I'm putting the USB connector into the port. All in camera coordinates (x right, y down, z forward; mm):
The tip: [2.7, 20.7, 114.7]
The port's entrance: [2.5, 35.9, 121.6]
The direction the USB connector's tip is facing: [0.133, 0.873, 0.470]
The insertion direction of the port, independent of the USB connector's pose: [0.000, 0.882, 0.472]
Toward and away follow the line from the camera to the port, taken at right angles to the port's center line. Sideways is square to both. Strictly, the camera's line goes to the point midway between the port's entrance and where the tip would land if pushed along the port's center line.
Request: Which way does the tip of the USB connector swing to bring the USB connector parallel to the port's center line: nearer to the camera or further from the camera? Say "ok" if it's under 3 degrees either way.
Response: ok

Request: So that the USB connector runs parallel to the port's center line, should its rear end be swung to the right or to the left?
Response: right

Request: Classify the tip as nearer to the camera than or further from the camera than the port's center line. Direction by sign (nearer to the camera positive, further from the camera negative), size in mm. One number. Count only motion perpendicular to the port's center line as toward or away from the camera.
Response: -1.1
